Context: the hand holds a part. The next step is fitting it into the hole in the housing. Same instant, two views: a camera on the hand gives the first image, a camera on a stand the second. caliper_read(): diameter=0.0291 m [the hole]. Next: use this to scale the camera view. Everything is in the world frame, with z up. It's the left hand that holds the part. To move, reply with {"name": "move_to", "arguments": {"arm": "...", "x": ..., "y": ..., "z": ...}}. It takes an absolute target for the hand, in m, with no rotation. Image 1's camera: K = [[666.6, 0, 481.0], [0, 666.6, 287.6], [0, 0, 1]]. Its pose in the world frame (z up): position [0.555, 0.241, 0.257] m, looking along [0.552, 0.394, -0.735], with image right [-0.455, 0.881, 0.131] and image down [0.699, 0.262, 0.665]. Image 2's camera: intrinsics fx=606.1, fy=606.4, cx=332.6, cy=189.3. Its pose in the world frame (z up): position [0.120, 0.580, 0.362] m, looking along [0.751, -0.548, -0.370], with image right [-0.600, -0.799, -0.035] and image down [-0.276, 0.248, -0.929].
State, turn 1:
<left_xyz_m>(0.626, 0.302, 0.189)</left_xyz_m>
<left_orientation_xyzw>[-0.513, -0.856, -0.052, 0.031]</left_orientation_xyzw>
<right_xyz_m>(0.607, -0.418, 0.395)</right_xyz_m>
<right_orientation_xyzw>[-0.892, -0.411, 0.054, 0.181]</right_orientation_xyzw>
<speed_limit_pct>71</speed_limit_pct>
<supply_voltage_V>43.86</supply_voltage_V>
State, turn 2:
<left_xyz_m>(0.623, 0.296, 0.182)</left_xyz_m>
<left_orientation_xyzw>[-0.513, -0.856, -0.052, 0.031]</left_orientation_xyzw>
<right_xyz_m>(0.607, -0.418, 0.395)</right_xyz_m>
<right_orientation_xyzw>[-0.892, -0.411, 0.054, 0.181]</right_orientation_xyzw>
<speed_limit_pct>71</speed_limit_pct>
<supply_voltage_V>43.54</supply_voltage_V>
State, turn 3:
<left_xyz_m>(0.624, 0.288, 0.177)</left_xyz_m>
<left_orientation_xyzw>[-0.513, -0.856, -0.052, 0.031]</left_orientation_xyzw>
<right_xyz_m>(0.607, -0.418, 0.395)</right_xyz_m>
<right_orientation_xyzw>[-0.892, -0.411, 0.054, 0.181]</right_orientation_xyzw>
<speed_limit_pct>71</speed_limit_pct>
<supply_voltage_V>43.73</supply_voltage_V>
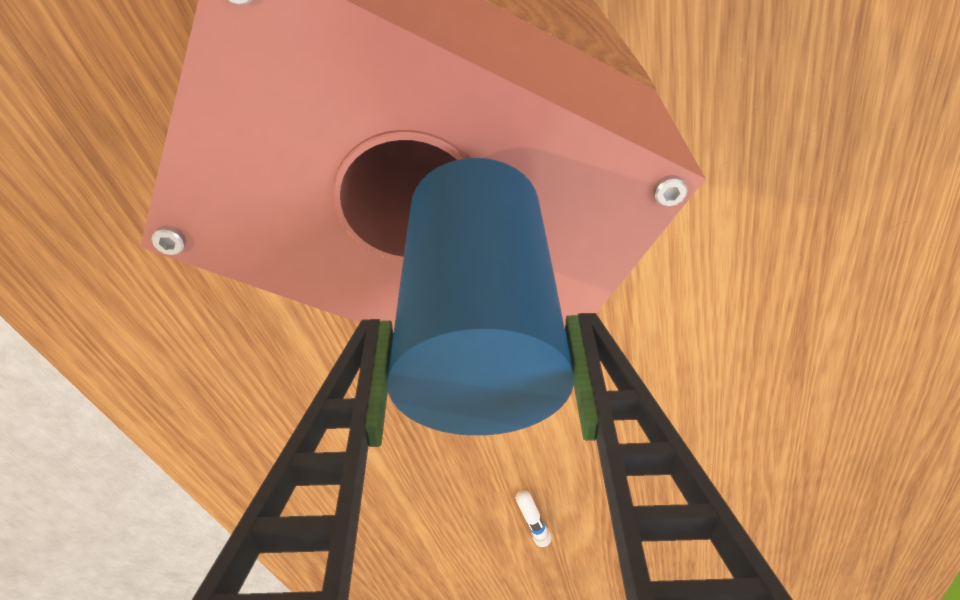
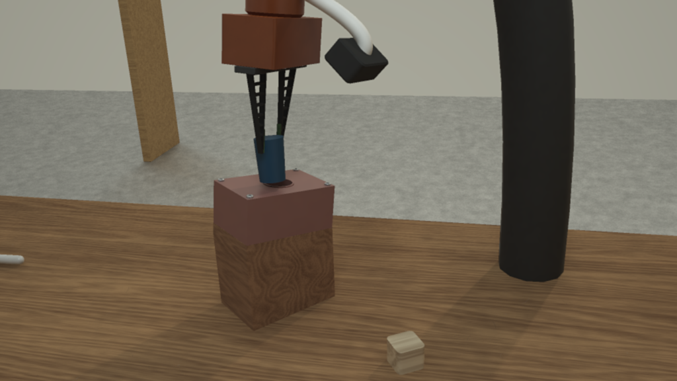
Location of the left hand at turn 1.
(0.626, 0.302, 0.189)
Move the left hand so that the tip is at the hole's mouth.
{"name": "move_to", "arguments": {"arm": "left", "x": 0.632, "y": 0.277, "z": 0.170}}
